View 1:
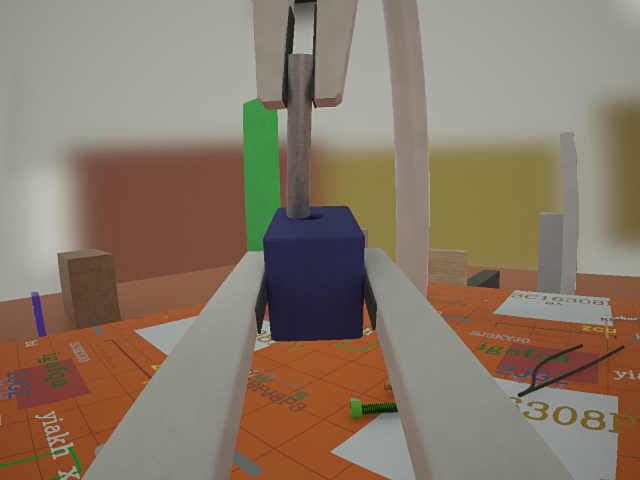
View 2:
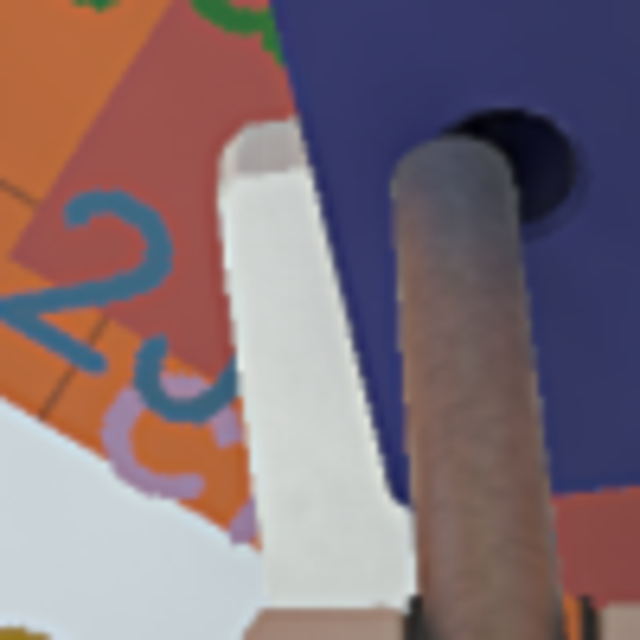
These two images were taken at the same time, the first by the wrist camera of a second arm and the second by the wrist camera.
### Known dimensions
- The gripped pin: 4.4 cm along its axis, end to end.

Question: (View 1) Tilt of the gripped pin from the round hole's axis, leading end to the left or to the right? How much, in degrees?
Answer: 3° left
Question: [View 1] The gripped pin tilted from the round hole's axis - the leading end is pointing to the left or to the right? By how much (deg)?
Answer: 3° left
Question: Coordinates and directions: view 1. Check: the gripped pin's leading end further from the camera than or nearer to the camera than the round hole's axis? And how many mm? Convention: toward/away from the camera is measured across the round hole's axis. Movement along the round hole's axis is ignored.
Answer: 0.3 mm further
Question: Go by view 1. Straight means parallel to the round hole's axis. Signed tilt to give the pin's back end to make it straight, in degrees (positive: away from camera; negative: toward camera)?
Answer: +7°
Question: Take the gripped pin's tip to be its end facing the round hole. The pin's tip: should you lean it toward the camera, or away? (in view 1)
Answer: toward
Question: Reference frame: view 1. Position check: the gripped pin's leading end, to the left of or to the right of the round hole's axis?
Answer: Left
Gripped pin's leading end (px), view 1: (297, 215)
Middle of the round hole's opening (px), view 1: (308, 216)
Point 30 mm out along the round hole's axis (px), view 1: (305, 109)
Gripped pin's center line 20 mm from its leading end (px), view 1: (298, 144)
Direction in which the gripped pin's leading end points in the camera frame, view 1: [-0.03, 0.92, 0.38]
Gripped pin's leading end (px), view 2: (452, 185)
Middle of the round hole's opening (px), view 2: (507, 175)
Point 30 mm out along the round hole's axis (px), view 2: (511, 555)
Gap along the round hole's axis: 0.5 mm
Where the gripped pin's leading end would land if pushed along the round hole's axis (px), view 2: (452, 179)
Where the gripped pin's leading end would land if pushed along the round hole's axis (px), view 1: (298, 216)
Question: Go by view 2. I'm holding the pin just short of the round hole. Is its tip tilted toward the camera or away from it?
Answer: Toward the camera.
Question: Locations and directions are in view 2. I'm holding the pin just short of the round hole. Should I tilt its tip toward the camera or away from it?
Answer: Away from the camera.
